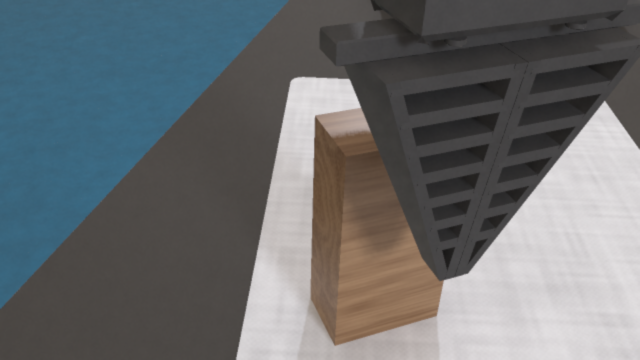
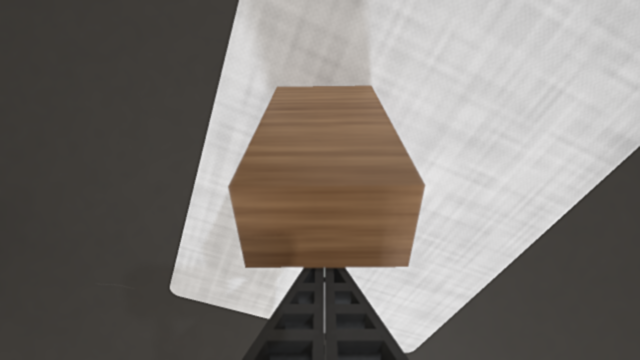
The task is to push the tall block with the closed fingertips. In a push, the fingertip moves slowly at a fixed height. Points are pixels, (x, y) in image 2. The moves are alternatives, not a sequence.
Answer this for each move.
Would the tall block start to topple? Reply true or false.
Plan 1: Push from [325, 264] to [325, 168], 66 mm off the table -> true
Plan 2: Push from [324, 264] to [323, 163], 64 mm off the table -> true
